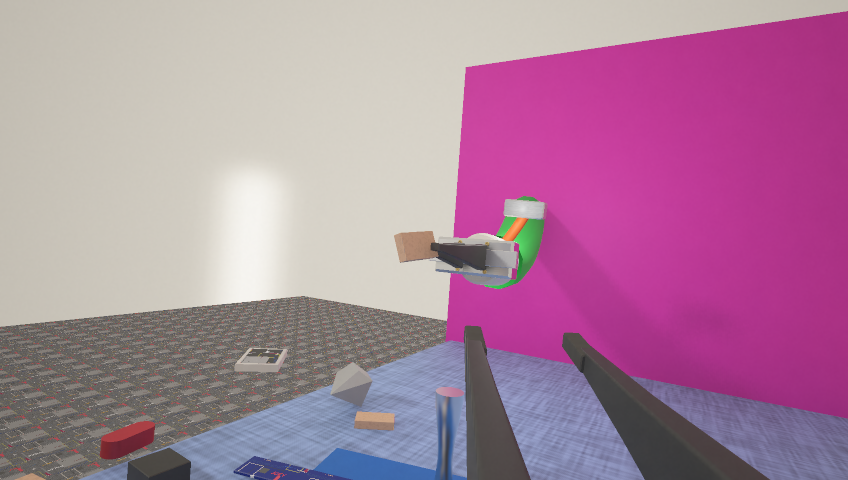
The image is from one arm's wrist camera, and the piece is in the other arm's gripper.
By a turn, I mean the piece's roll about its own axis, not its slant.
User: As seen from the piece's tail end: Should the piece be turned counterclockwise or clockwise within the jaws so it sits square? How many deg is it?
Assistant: Counterclockwise, 19°
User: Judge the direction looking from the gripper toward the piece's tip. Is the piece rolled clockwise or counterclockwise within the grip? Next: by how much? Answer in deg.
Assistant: Clockwise, 19°
